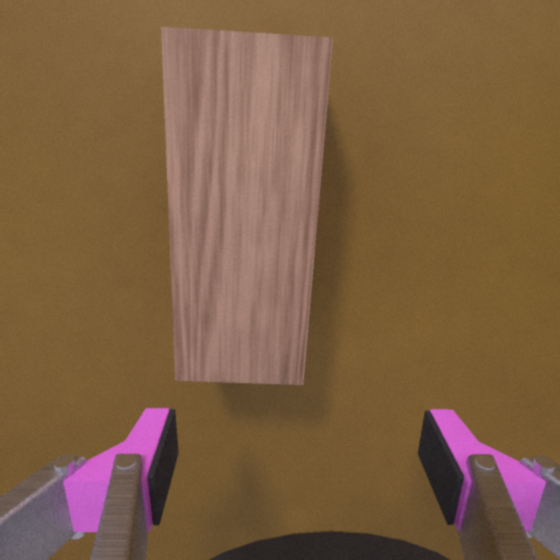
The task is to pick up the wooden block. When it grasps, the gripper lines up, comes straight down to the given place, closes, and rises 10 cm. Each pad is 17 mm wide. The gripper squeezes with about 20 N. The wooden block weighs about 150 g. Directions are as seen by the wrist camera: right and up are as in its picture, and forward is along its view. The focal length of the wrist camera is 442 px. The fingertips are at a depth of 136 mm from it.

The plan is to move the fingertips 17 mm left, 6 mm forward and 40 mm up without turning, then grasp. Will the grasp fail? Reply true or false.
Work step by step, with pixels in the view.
Open fingertips: (127, 299) and (361, 302)
Their height above the table: 54 mm
Way in: clear.
Between the pads: nothing. They close 4 mm short of it.
Answer: true

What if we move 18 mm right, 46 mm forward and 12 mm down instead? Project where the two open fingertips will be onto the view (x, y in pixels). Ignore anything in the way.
(248, 420) and (429, 421)

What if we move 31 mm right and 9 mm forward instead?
(278, 421) and (505, 422)
